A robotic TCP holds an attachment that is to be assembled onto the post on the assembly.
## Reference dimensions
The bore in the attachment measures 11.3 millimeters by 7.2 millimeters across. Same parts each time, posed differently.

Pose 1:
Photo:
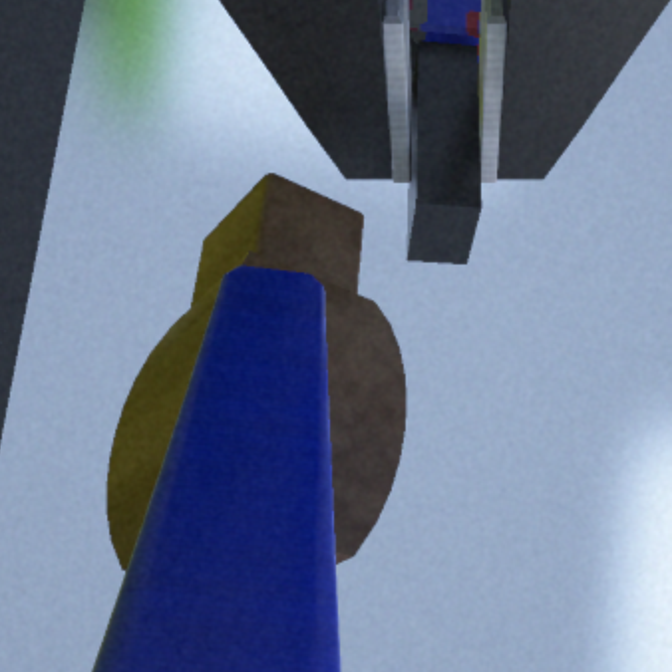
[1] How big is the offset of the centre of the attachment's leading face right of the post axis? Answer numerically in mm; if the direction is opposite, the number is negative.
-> -17.4
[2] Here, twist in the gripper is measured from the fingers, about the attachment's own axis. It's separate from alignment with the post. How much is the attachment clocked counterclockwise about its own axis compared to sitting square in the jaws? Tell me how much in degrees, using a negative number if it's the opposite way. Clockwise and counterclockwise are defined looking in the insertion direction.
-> -26
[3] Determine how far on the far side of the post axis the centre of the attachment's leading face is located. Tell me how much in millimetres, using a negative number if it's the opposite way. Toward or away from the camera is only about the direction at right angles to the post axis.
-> -0.4
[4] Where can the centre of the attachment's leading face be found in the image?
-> [282, 227]

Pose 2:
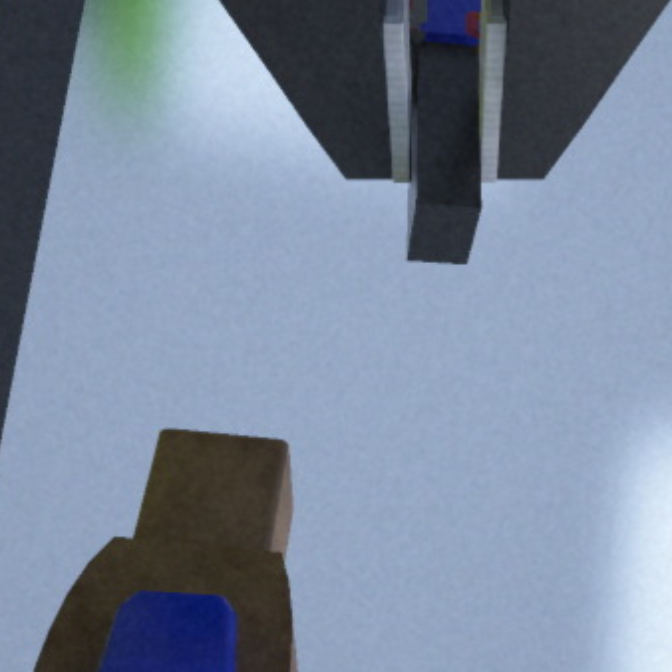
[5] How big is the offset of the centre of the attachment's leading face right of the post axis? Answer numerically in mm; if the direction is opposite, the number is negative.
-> -20.2
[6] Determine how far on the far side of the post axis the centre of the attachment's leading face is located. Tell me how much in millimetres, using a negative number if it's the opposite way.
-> 3.2
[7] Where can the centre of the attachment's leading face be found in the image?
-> [231, 469]

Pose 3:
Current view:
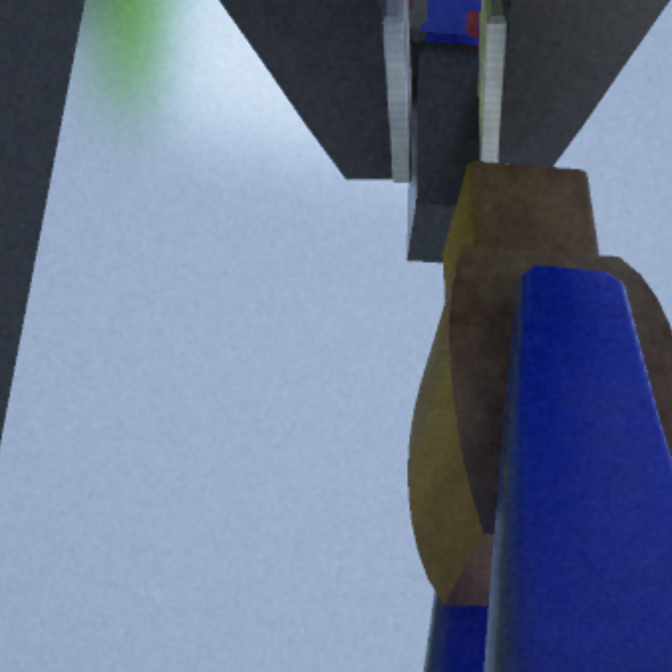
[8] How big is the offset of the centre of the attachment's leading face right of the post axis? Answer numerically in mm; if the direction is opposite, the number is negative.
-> 7.3
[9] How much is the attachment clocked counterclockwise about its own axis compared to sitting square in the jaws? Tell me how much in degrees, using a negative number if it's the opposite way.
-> 0
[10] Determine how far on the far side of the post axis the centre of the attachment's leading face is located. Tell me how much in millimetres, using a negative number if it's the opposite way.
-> -8.0
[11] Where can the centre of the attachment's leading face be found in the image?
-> [511, 214]

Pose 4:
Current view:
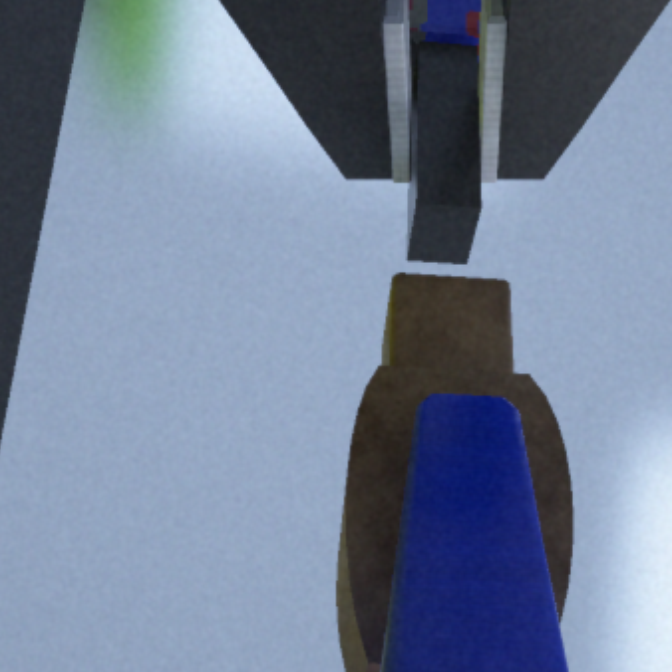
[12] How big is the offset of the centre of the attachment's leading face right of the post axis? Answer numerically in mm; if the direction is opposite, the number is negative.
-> 0.0
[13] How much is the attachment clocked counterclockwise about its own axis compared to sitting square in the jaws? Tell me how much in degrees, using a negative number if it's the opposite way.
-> 0
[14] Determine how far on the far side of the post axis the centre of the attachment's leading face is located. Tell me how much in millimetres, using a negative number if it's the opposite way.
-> 0.0
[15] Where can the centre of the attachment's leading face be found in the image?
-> [442, 314]

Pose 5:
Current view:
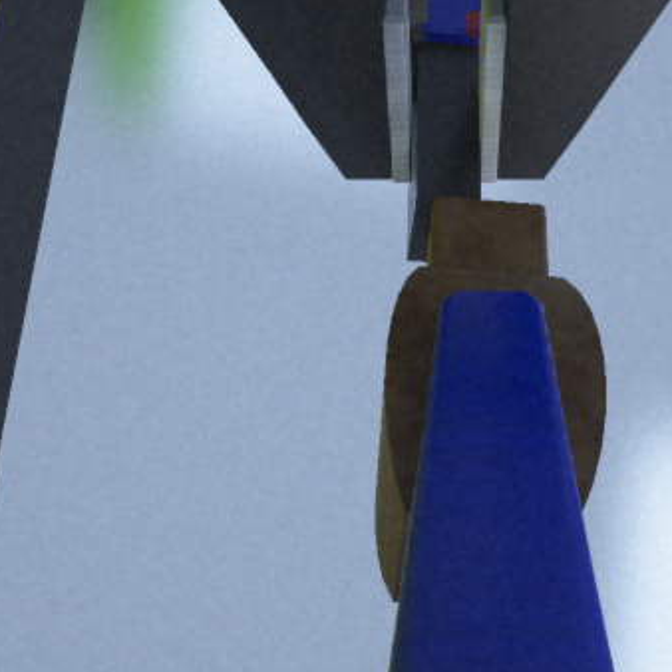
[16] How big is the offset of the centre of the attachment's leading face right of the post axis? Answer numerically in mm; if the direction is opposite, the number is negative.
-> 4.3
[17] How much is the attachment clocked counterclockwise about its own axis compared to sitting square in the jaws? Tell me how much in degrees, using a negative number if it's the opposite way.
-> -5
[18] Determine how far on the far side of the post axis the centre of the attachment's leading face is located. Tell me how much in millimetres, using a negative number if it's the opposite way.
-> 0.5
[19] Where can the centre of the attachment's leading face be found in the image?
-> [481, 249]

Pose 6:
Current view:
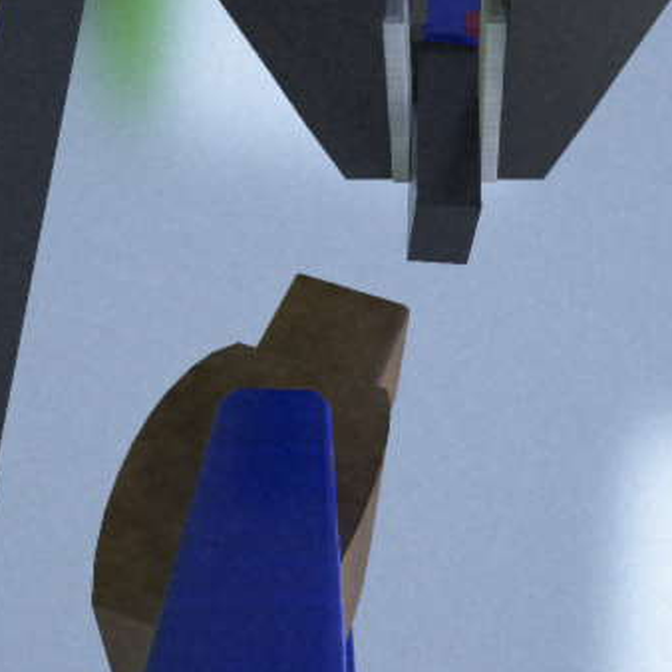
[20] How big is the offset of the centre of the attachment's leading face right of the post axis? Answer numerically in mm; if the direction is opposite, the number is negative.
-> -9.6
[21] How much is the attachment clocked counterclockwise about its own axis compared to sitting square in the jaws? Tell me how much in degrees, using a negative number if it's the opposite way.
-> -2
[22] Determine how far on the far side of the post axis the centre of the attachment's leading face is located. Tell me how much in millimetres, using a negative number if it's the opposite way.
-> -0.8
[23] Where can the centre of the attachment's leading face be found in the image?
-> [348, 338]

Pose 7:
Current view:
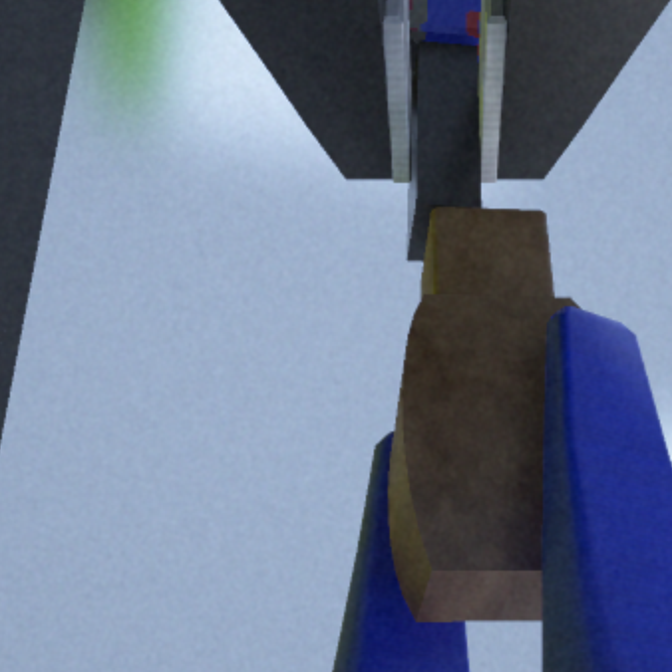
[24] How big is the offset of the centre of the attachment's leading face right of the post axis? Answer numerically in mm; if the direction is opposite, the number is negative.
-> 4.0
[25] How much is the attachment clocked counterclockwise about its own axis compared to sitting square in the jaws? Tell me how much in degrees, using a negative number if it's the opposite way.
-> 26
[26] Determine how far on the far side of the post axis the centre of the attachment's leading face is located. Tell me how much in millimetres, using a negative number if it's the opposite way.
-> -1.2
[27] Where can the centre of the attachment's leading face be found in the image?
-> [479, 249]

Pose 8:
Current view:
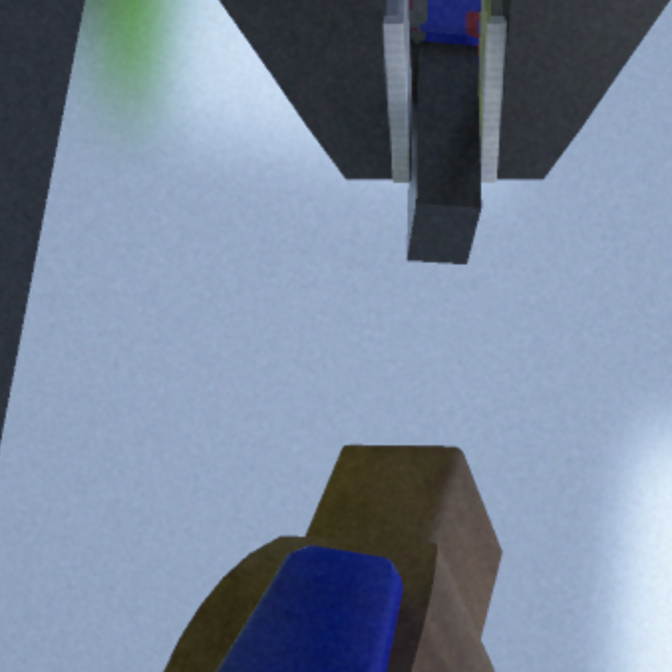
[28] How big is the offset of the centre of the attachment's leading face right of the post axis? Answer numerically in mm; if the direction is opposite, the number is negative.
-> -1.7
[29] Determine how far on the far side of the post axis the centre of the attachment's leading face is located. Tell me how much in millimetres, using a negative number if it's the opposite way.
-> -1.2
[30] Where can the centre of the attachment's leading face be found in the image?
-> [424, 499]
